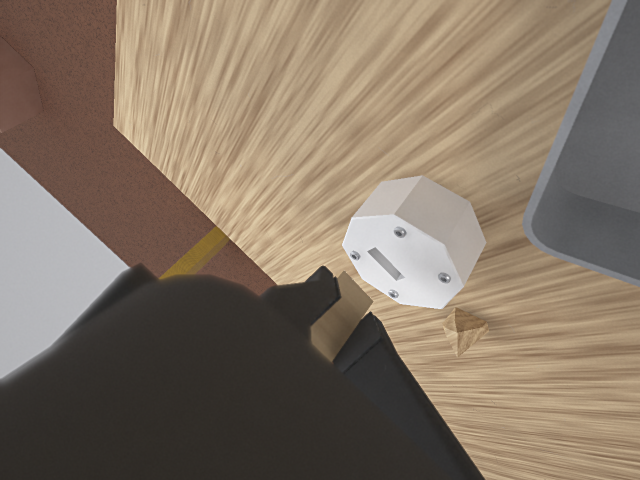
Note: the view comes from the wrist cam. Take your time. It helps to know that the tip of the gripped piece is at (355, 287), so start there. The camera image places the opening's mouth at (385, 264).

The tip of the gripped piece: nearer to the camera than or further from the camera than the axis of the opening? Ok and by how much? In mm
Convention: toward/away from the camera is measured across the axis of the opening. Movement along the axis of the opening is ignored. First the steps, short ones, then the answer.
Leading end at (355, 287), opening at (385, 264)
Gap along the axis ≈ 21.0 mm
Pushed straight in, it lands at (378, 255)
Its miss has a component of 3.2 px nearer to the camera
Scale that way ≈ 1.23 px/mm
Offset = 3.2 / 1.23 = 2.6 mm
Answer: 2.6 mm nearer
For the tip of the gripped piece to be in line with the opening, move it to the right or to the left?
Right
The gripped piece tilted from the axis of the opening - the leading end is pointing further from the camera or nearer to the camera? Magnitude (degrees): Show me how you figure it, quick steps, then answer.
If it were straight, the gripped piece would be seen about 60° from end-on
It's seen about 58° from end-on
Its rear end leans 60 - 58 = 2° nearer to the camera, so its leading end points further from the camera
Answer: 2 degrees further
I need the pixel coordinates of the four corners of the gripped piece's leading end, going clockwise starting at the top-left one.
(337, 273), (344, 269), (373, 301), (366, 303)
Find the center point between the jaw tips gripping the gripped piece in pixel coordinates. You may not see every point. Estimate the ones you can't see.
(334, 312)
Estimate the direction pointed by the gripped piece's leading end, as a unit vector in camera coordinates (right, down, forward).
[0.57, -0.60, 0.56]
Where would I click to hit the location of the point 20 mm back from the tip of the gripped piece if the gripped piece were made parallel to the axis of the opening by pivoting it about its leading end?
(331, 321)
